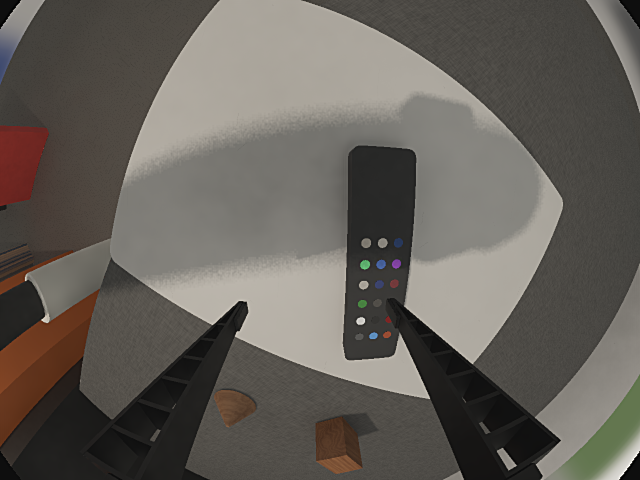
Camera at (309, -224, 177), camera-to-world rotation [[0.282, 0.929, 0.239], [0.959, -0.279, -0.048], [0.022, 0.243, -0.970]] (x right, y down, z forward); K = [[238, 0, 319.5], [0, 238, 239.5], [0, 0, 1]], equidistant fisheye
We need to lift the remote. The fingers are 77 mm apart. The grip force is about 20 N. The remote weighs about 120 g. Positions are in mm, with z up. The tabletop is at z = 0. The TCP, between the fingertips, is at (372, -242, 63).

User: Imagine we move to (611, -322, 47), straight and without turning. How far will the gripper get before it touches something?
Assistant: About 202 mm

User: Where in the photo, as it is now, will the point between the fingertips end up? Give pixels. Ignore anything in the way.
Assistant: (310, 463)
